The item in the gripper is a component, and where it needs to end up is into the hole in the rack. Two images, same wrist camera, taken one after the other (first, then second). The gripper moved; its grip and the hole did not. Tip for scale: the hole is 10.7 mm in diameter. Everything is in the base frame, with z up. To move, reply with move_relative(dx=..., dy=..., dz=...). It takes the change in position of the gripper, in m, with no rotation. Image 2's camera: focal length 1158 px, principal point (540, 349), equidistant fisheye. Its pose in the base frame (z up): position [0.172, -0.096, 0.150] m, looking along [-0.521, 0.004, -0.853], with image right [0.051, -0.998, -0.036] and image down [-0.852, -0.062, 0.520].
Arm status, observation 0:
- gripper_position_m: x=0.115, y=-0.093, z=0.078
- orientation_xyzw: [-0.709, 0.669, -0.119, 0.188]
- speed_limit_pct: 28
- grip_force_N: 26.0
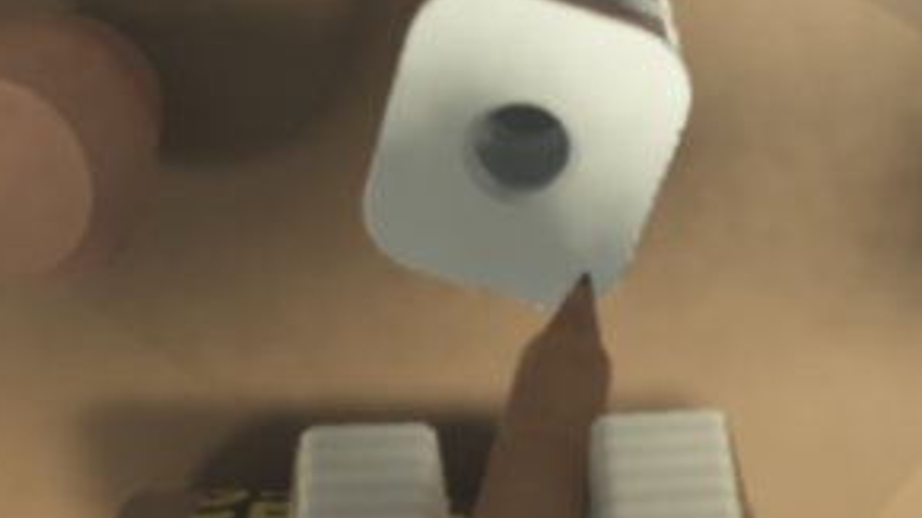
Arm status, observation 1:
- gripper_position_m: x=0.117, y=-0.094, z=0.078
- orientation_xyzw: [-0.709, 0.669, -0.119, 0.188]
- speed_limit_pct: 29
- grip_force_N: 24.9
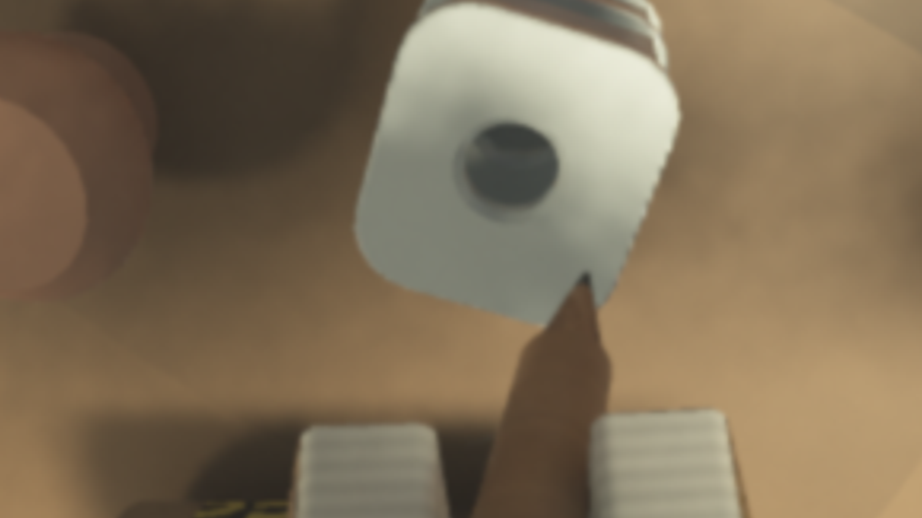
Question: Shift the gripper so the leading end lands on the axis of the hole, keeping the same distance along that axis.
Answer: move_relative(dx=0.007, dy=0.009, dz=0.000)
